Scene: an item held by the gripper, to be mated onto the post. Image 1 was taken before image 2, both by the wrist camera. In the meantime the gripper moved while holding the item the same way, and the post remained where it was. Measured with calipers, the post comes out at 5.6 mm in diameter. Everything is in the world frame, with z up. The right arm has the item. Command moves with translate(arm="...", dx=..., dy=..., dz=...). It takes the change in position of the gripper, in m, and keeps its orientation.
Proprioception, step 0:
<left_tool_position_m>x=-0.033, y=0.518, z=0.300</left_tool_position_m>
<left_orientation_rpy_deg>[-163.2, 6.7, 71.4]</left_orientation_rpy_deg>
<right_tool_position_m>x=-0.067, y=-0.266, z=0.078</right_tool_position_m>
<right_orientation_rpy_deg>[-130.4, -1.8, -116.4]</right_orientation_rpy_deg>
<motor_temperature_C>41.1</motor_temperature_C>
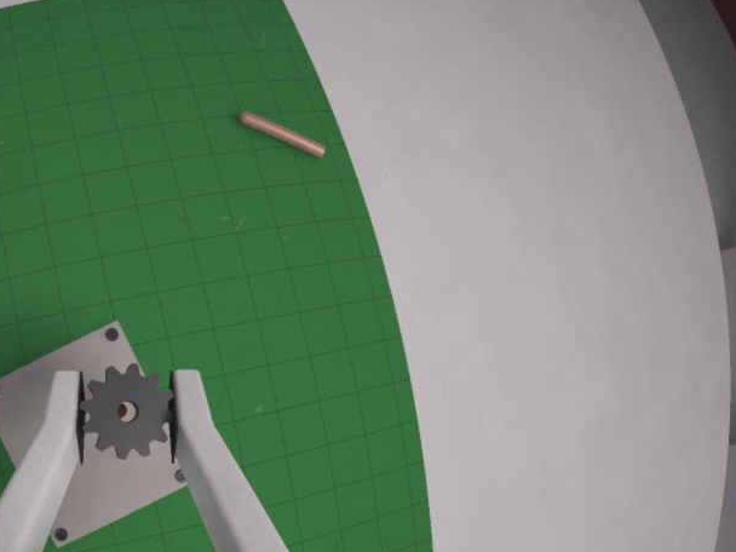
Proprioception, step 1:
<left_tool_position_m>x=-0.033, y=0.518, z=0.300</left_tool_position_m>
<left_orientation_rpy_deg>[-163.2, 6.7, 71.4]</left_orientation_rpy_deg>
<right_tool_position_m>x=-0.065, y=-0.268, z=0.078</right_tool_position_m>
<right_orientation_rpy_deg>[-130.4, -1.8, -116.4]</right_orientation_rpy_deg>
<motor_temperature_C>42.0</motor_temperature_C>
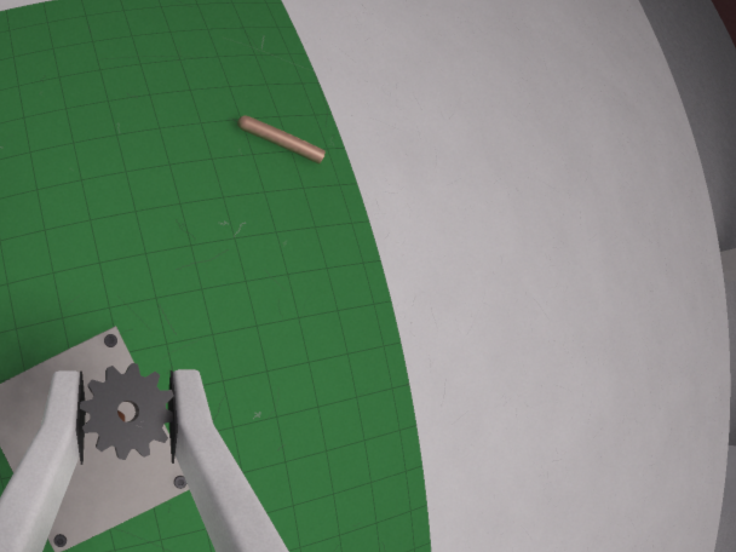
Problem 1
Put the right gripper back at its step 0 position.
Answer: translate(arm="right", dx=-0.002, dy=0.002, dz=0.000)
